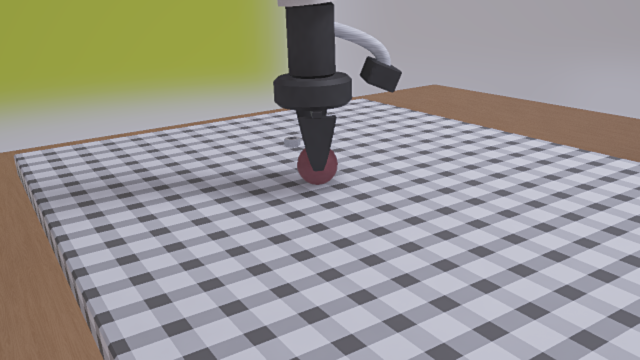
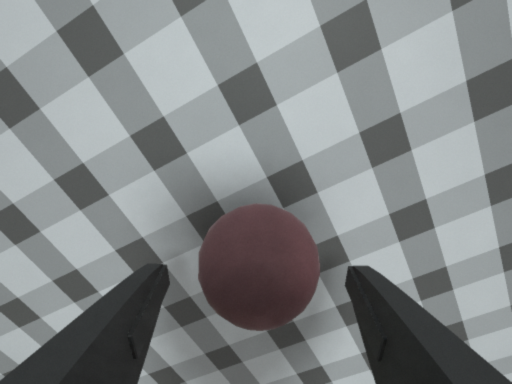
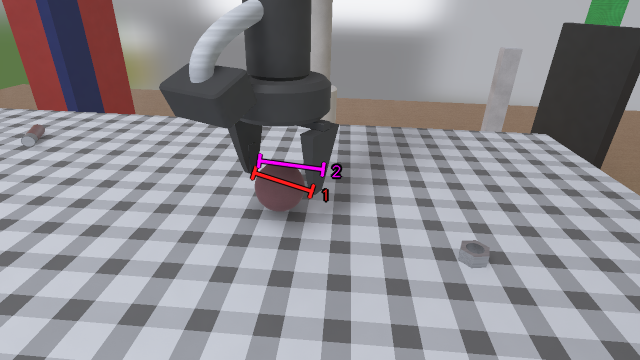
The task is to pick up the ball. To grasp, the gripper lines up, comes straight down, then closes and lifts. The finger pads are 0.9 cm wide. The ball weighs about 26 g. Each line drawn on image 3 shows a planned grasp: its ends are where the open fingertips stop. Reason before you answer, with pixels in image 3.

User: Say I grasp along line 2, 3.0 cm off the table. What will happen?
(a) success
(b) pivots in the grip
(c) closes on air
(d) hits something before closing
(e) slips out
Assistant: Open fingertips: [259, 160] and [323, 169]
Way in: clear.
Between the pads: nothing. They close 0.3 cm to the side of it.
Answer: c
